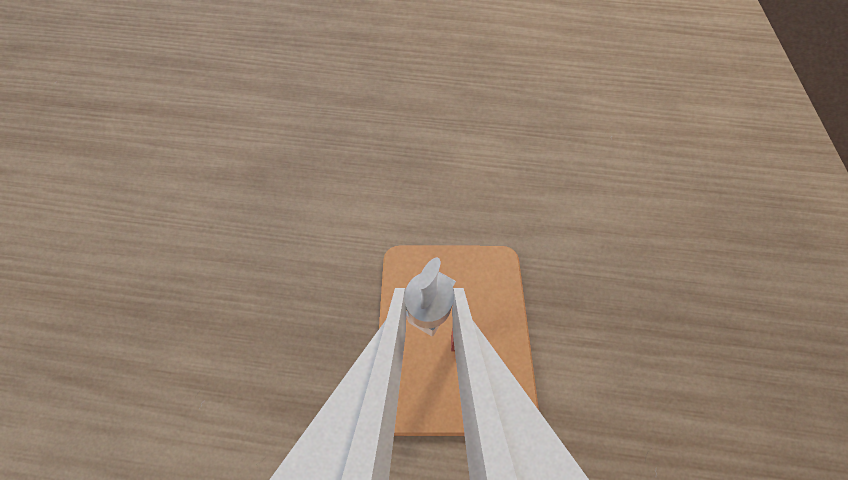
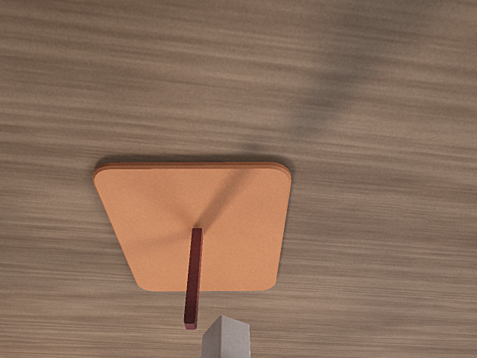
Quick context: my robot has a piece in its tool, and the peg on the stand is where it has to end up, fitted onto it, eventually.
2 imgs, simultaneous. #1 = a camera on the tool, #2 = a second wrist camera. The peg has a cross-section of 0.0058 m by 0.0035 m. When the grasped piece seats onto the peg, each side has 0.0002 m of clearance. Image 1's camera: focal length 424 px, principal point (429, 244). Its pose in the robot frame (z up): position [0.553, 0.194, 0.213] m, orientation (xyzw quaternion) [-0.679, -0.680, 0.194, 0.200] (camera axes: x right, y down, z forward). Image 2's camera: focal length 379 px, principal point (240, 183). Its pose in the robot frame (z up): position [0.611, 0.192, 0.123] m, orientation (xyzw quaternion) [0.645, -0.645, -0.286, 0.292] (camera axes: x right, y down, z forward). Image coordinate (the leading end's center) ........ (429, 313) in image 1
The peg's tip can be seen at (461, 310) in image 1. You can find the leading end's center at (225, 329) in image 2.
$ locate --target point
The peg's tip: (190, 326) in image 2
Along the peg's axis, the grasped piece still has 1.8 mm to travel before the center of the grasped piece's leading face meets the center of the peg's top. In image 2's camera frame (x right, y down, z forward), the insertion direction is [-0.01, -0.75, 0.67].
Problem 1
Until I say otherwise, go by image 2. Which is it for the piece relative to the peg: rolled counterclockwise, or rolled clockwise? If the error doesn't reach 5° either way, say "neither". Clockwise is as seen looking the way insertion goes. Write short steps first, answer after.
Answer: Across its leading end, its midline runs from (210, 324) to (239, 334)
Matched to the peg, that would run from (209, 330) to (242, 329)
So it's rolled about 30° clockwise
Answer: Clockwise
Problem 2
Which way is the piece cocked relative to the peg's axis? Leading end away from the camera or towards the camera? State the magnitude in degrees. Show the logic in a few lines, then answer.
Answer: If it were straight, the piece would be seen about 69° from end-on
It's seen about 56° from end-on
Its tail end leans 69 - 56 = 13° towards the camera, so its leading end points away from the camera
Answer: Away, 13°
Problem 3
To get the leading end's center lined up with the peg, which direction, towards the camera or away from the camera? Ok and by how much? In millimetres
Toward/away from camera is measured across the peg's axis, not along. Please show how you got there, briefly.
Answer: Image 2: leading end at (225, 329), peg at (190, 326)
Image 1: leading end at (429, 313), peg at (461, 310)
Let g be the gap along the axis, d the offset away from image 2's camera, and s the offset to the right in image 2
s ≈ 10.8 mm
In image 2 it looks 0.5 mm out along the axis: 0.93 g + 0.36 d - 0.02 s = 0.5
In image 1 it looks -3.1 mm out along the axis: 0.41 g + 0.91 d - 0.11 s = -3.1
Solving: g = 1.9 mm, d = -3.0 mm
Answer: Away, 3.0 mm
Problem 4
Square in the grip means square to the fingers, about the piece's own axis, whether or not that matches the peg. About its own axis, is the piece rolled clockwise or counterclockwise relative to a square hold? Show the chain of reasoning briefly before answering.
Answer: Across its leading end, its midline runs from (210, 324) to (239, 334)
Square in the fingers, that would run from (209, 330) to (242, 329)
So it's rolled about 30° clockwise
Answer: Clockwise
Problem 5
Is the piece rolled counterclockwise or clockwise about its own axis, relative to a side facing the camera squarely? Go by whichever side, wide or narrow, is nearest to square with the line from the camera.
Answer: Clockwise
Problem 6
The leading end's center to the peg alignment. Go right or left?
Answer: Left
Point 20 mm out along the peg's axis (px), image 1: (466, 283)
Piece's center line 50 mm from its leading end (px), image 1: (429, 275)
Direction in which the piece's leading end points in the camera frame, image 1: [0.00, 0.33, 0.95]
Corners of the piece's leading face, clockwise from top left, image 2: (220, 313), (250, 323), (230, 344), (201, 335)
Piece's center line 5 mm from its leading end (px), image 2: (225, 345)
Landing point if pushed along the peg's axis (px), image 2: (225, 323)
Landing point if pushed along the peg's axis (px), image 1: (429, 315)
